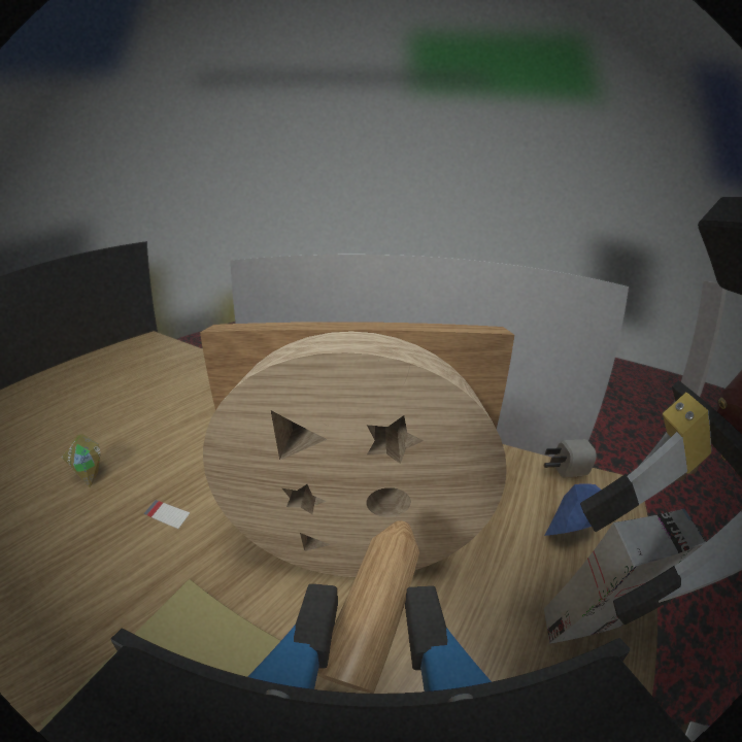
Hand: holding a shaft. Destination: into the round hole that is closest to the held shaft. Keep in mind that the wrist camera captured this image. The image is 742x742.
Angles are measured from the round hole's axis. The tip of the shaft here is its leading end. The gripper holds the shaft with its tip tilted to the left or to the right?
The tip is tilted to the right.
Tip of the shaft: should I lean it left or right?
Left.
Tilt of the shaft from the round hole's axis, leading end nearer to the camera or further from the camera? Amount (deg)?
1° nearer
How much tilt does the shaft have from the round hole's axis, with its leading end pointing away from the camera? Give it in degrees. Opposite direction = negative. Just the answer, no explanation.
-1
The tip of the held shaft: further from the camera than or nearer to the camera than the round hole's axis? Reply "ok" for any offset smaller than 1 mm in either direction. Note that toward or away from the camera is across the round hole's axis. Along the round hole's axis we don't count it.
nearer
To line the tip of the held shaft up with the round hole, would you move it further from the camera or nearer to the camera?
further
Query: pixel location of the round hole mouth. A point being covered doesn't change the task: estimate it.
[388, 503]
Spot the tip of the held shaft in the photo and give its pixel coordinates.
[402, 526]
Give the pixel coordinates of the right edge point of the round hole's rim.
[410, 501]
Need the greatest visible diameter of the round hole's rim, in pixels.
45
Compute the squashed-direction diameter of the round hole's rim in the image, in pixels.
29
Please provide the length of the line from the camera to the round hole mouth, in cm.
14.2 cm
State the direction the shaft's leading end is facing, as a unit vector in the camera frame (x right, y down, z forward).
[0.31, -0.40, 0.86]
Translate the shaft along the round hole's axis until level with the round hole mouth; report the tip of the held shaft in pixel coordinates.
[399, 487]
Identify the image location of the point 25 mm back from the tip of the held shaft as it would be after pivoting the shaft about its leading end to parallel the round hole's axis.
[405, 582]
